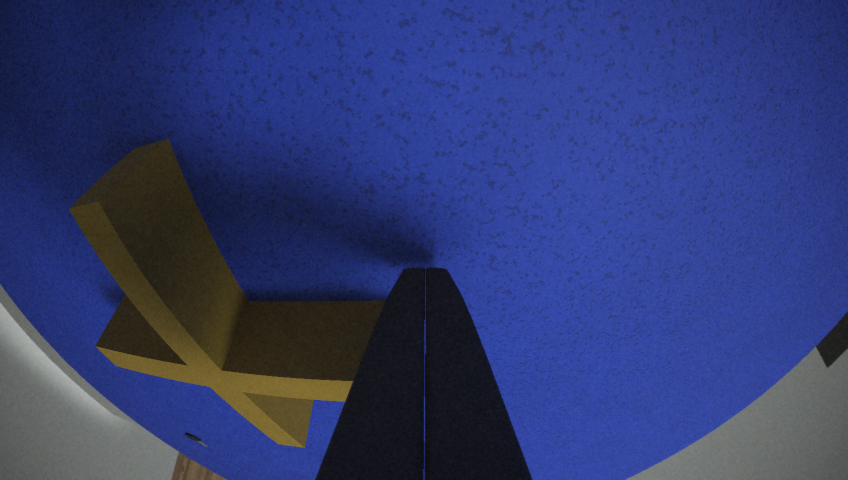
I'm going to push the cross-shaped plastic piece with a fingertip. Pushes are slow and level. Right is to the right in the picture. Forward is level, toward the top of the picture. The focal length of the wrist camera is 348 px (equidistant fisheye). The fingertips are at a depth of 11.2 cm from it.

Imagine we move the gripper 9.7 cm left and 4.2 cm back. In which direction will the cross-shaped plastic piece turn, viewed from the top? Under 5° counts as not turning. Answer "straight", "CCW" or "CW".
straight
